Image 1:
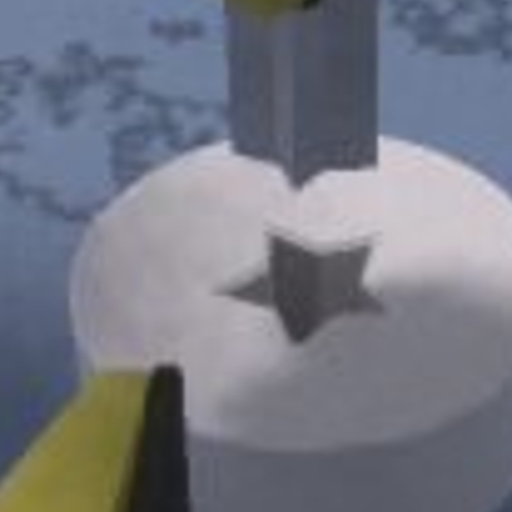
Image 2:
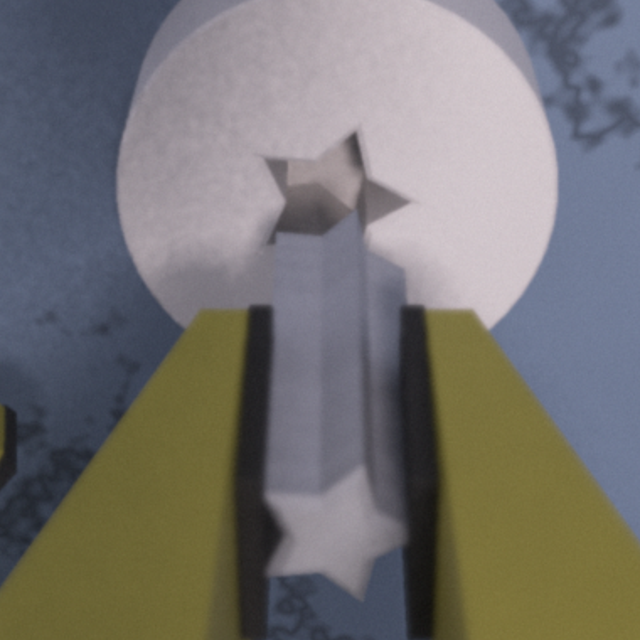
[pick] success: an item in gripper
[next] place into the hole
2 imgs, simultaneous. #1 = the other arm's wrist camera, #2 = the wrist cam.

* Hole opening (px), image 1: (311, 280)
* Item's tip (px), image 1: (308, 153)
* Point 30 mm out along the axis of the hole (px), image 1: (306, 49)
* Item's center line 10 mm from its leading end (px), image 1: (306, 72)
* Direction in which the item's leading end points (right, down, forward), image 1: [-0.01, 0.69, 0.72]
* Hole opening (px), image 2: (330, 205)
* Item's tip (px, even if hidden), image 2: (334, 265)
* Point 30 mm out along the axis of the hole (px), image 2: (329, 327)
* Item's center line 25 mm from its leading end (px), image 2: (334, 380)
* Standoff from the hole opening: 16.8 mm
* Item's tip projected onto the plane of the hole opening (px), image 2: (334, 201)
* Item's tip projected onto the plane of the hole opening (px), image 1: (310, 276)
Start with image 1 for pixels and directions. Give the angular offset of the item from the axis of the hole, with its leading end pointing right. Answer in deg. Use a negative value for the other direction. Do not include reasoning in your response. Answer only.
0
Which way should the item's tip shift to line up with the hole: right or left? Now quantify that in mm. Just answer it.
0.0 mm
